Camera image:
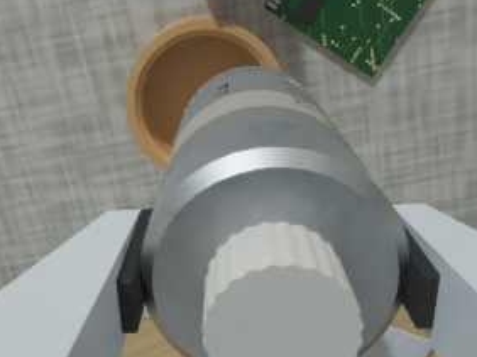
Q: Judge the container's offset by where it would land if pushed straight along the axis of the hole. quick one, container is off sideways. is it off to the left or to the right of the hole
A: to the right
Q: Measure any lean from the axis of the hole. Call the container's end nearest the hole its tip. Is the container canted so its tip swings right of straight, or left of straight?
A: Right
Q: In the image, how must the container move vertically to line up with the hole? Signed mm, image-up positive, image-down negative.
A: +1.7 mm
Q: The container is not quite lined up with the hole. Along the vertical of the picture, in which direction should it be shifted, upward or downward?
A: Upward
